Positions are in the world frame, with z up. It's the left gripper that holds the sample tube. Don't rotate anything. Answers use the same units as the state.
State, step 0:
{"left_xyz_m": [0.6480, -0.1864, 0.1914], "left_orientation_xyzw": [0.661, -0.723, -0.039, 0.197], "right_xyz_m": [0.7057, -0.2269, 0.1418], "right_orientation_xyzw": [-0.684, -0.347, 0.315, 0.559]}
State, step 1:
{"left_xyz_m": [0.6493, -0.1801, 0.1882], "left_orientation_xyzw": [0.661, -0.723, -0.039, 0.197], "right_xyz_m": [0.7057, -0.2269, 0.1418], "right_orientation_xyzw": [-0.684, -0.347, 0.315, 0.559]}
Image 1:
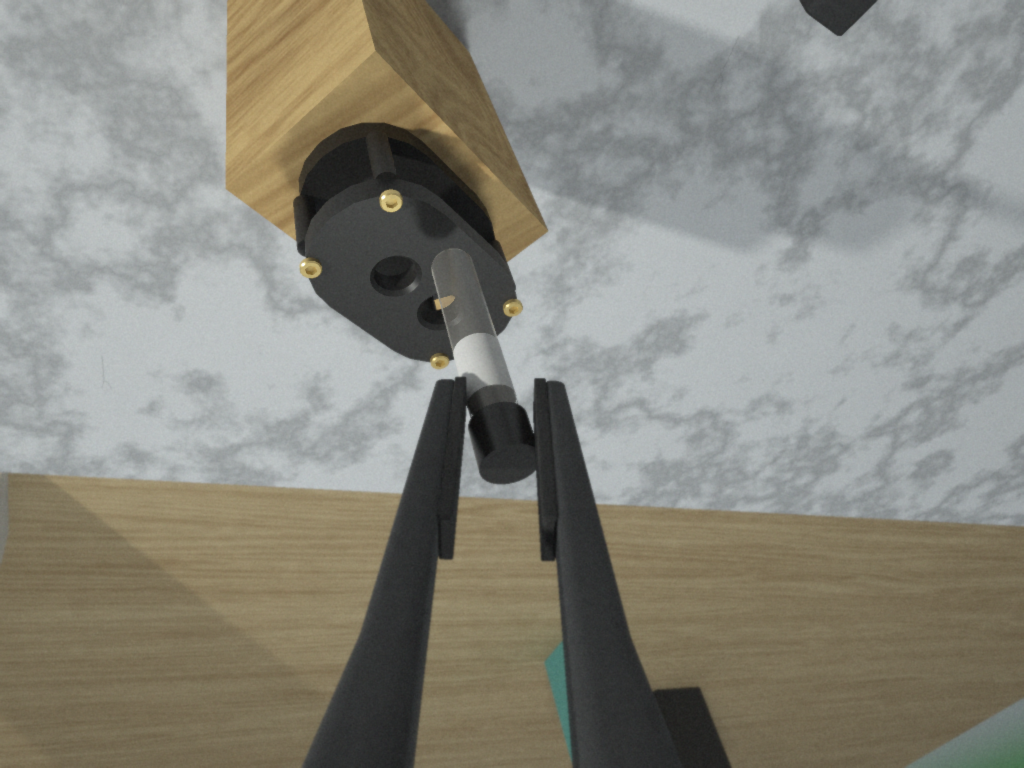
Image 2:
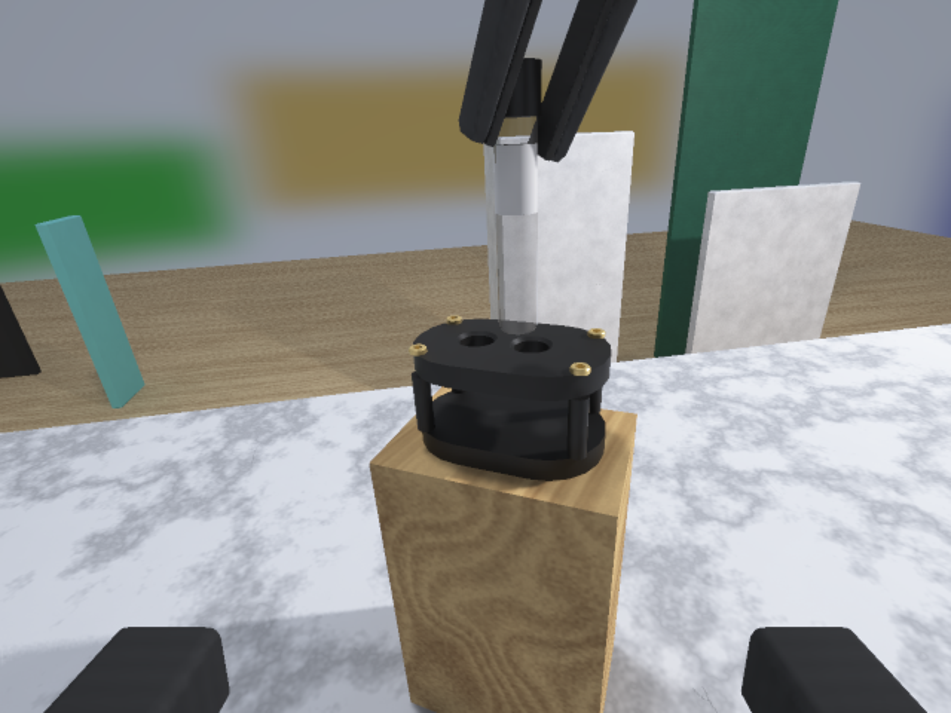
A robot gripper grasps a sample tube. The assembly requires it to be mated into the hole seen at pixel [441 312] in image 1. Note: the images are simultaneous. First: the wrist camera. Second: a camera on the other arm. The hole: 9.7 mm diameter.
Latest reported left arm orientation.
[0.661, -0.723, -0.039, 0.197]

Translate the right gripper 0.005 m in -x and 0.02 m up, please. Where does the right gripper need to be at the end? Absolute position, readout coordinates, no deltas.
[0.7007, -0.2269, 0.1618]
